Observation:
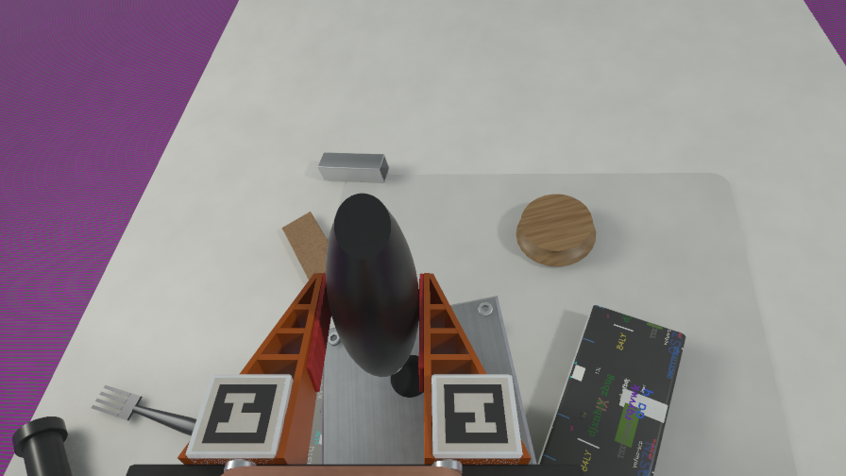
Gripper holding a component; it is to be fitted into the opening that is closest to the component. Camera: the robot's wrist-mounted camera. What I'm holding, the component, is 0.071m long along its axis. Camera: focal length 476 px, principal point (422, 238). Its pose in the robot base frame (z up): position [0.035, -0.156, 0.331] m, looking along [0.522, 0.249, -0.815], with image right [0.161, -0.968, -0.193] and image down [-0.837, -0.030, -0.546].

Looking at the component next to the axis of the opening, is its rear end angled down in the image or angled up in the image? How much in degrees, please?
3 deg up

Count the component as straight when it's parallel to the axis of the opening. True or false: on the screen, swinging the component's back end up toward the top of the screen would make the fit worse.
True
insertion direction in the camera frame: [0.19, 0.55, 0.82]
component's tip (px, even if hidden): (384, 355)

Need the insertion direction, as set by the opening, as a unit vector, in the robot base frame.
[0.00, 0.00, -1.00]

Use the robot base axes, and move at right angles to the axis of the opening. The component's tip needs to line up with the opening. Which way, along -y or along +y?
-y
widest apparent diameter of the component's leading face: 42 px
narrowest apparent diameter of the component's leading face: 39 px
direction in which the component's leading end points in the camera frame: [0.00, 0.60, 0.80]
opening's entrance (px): (410, 375)
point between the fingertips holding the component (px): (375, 287)
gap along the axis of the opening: 13.6 mm
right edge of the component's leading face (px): (405, 356)
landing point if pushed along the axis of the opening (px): (394, 368)
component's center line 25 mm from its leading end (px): (378, 321)

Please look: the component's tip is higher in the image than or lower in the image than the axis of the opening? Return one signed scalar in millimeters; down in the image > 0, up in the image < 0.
-2.9

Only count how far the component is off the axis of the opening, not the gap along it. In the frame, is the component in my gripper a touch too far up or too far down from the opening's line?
up

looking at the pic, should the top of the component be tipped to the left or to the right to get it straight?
left
